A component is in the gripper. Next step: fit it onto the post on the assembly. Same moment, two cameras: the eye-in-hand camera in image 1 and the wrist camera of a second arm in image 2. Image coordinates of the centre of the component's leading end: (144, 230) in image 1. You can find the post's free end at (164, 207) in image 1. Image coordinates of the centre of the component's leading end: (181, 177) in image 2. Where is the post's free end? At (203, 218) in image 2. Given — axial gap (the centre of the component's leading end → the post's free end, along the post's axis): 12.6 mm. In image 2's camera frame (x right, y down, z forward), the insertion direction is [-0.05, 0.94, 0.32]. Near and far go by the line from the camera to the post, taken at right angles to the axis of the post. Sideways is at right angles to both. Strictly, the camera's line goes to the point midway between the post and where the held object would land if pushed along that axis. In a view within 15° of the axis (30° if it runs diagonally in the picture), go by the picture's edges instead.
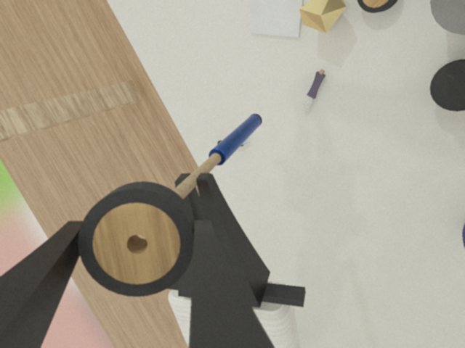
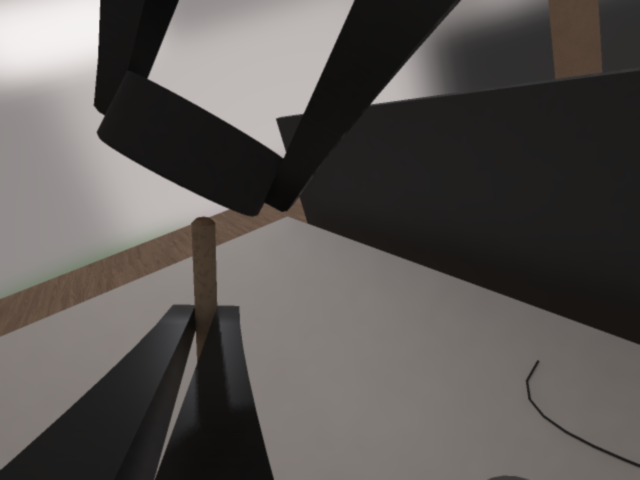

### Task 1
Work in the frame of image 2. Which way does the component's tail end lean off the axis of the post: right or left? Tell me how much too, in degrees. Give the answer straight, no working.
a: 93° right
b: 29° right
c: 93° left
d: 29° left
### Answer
b

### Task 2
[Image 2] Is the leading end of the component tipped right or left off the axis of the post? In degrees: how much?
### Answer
29° left

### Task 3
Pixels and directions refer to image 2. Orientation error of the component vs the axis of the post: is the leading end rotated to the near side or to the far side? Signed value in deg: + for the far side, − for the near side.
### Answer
-7

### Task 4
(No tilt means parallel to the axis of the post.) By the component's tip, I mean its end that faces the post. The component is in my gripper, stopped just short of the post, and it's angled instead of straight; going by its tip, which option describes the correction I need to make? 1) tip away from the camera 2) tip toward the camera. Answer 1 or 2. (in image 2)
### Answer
1

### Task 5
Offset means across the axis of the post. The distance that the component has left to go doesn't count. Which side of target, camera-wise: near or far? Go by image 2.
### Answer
Near.

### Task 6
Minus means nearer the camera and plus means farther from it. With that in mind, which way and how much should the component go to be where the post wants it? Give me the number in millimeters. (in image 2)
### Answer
+3.7 mm

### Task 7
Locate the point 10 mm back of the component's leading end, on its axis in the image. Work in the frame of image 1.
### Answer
(140, 237)

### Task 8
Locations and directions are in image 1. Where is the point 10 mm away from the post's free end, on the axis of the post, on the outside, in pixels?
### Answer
(153, 218)

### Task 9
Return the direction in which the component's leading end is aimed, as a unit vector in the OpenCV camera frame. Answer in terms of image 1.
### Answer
[-0.09, -0.16, 0.98]

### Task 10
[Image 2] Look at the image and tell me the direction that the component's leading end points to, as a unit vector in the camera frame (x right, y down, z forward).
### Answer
[-0.48, 0.88, 0.06]

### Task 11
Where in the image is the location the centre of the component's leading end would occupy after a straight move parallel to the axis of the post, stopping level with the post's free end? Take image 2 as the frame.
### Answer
(183, 222)

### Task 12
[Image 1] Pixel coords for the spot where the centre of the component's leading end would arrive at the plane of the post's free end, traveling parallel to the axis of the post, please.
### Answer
(159, 215)
